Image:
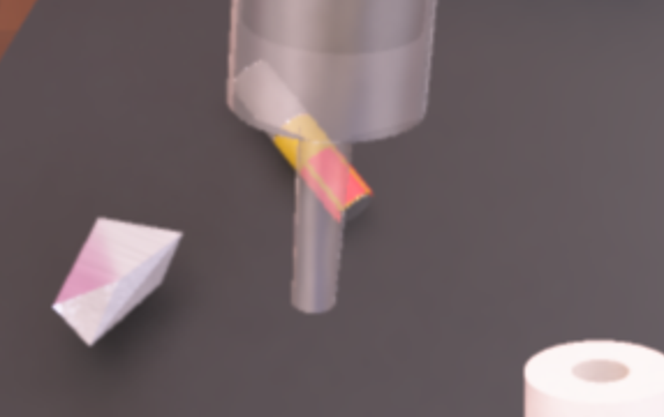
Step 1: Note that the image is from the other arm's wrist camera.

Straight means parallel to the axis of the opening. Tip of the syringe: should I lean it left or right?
Right.
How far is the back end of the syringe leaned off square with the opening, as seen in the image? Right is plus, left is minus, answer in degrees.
6°
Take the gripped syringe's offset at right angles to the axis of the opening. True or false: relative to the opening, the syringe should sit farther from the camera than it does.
False
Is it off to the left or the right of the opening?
left
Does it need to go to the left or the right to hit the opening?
right
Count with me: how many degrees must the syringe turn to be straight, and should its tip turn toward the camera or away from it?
10 degrees, toward the camera.
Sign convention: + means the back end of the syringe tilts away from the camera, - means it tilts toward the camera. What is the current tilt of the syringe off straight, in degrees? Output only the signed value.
-10
